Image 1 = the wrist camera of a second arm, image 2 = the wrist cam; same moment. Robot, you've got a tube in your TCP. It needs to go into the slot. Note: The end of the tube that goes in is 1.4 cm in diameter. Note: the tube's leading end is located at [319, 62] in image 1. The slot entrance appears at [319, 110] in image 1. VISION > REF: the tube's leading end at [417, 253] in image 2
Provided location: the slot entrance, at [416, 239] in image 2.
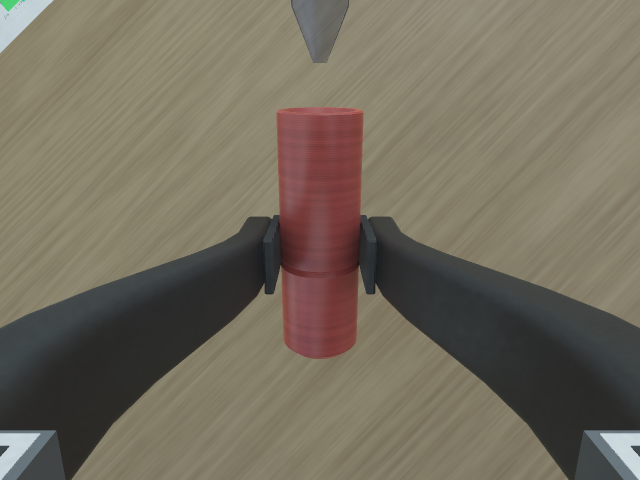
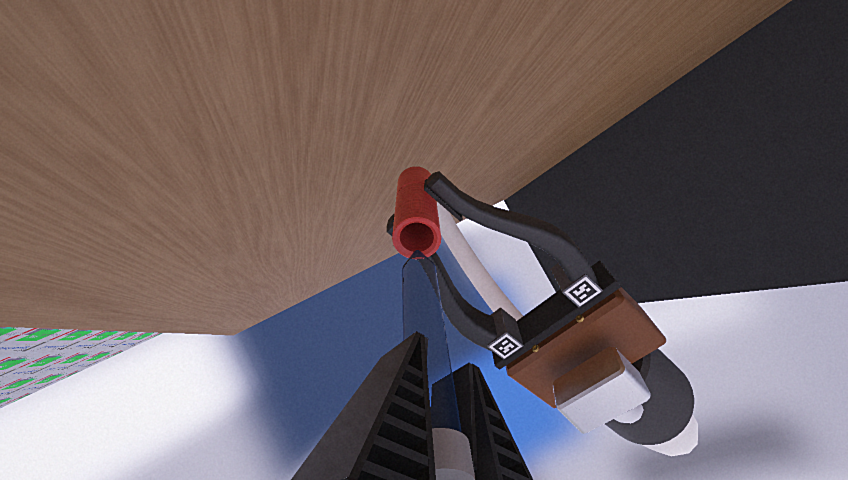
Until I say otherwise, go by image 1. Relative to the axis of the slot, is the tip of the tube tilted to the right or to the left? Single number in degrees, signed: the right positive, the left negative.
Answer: 0

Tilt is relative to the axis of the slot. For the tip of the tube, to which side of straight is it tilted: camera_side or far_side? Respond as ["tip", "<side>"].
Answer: ["tip", "far_side"]
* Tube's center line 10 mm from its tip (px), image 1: [320, 18]
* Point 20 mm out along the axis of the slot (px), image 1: [319, 26]
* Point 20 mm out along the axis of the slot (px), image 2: [417, 264]
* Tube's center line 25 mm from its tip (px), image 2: [420, 291]
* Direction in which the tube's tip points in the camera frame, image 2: [-0.07, -0.54, 0.84]
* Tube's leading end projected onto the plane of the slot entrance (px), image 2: [417, 239]
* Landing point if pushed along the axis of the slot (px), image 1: [319, 110]
